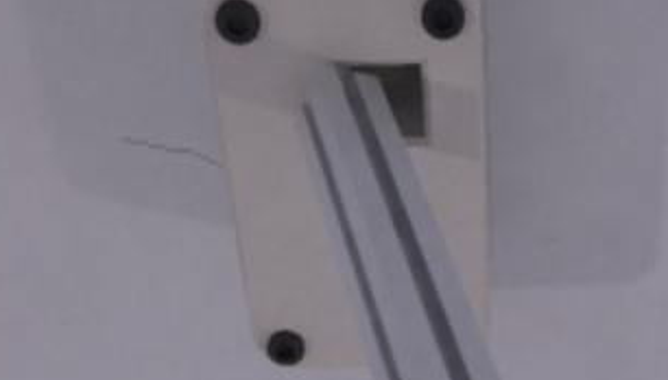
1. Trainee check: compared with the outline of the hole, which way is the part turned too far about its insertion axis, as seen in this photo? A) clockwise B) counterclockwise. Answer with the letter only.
A
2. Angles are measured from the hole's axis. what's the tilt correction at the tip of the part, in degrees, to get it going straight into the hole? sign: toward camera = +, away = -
-2°
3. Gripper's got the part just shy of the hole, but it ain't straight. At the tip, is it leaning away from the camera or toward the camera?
Toward
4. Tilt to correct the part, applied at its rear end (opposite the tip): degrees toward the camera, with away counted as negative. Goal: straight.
2°
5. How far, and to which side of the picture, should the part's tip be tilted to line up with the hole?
12° to the right
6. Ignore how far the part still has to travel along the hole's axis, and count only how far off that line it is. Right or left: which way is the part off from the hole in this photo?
It's off to the left.
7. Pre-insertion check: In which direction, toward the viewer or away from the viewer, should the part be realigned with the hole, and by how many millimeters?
Away from the viewer, 0.6 mm
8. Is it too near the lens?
Yes
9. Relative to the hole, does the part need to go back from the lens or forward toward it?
Back from the lens, 0.6 mm.
